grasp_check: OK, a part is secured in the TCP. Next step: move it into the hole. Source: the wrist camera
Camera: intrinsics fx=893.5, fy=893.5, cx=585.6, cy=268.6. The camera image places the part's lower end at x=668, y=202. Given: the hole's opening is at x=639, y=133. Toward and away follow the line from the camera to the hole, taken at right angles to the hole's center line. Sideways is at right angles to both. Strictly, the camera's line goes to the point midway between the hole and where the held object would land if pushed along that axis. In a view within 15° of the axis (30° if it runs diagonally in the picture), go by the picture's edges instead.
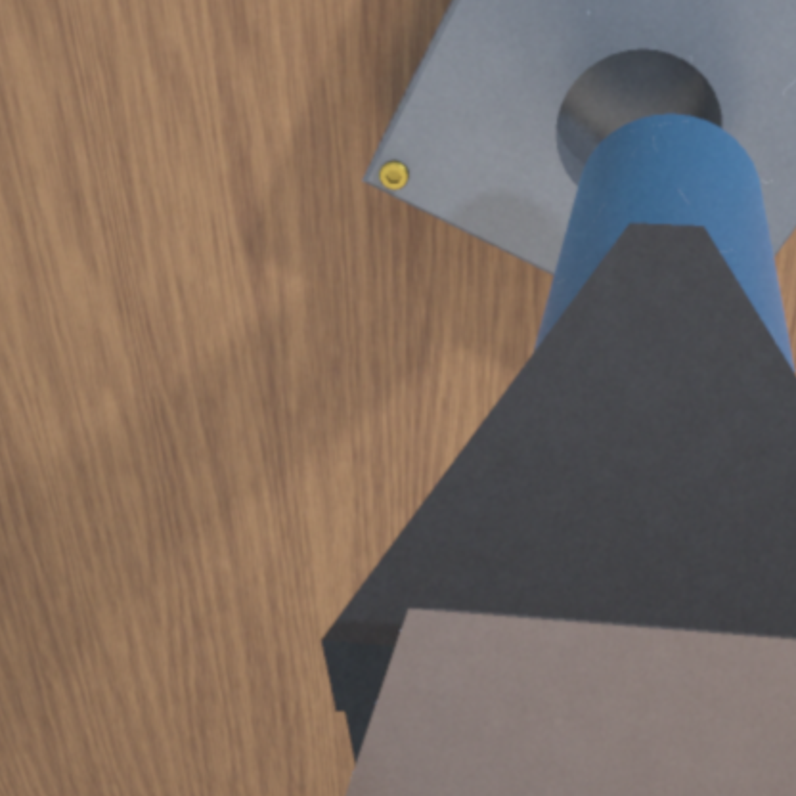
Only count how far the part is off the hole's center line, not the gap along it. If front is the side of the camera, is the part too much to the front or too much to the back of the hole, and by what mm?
Too much to the back, 5.8 mm.

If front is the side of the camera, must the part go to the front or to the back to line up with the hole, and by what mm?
To the front, 5.8 mm.

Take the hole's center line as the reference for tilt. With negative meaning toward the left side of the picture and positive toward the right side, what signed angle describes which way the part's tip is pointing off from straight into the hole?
+9°

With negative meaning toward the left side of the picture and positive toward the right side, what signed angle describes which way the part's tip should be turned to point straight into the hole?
-9°

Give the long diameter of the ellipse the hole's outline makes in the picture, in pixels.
169 px

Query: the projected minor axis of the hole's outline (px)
159 px

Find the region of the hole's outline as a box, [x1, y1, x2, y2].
[556, 49, 722, 210]

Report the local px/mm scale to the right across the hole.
4.6

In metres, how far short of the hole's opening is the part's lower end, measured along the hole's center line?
0.0272 m

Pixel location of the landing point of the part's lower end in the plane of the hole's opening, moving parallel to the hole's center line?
x=651, y=155
